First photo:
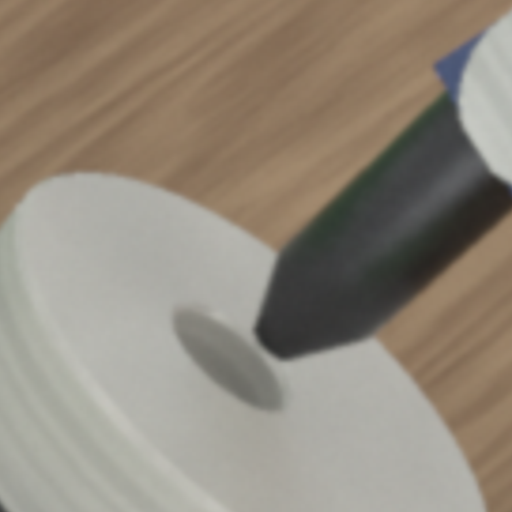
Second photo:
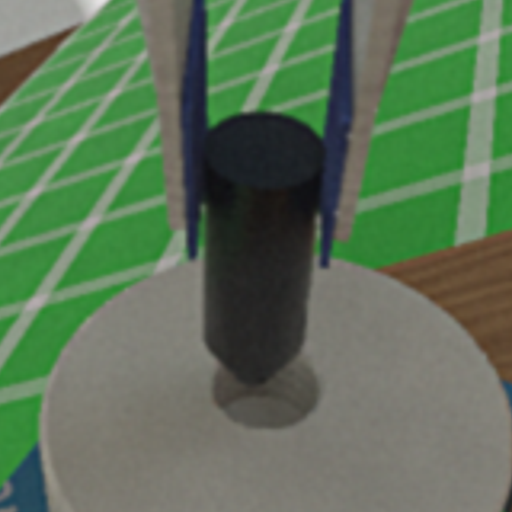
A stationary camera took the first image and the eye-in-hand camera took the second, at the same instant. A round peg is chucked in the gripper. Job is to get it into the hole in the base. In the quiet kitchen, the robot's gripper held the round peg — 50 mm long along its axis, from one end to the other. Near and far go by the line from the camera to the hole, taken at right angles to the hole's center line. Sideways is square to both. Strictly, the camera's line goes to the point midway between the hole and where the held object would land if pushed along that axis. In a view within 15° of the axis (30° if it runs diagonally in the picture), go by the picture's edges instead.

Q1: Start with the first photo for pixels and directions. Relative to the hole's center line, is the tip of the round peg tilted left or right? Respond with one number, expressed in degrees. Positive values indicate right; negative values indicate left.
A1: -3

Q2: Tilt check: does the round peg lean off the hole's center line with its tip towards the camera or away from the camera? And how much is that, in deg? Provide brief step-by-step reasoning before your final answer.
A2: Tip at (271, 343)
30 mm back along its center line: (437, 188)
If it were straight, that would be at (430, 180)
The difference has a component of 1.2 px towards the camera
At about 2.28 px/mm, that's 1.2 / 2.28 = 0.5 mm
Its back end leans asin(0.5 / 30) = 1° that way, so its tip points away from the camera
Final answer: 1° away

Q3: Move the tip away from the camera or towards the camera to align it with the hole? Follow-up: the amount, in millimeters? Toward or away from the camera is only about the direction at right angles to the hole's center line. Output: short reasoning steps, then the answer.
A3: The first photo: tip at (271, 343), hole at (231, 356)
The second photo: tip at (252, 371), hole at (266, 383)
Let g be the gap along the axis, d the offset away from the first photo's camera, and s the offset to the right in the first photo
s ≈ 2.7 mm
In the first photo it looks 4.8 mm out along the axis: 0.92 g + 0.38 d = 4.8
In the second photo it looks -2.7 mm across the axis (right is positive): 0.99 d + 0.1 s = -2.7
Solving: g = 6.5 mm, d = -3.0 mm
Final answer: 3.0 mm away
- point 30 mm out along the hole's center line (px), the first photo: (382, 198)
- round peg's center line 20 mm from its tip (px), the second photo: (256, 293)
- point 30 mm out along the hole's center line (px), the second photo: (277, 262)
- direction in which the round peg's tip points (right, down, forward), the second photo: [-0.11, 0.69, 0.72]
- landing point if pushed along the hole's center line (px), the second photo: (250, 395)
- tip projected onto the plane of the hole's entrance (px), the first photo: (240, 375)

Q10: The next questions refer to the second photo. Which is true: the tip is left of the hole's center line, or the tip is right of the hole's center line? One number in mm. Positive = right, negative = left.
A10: -2.7
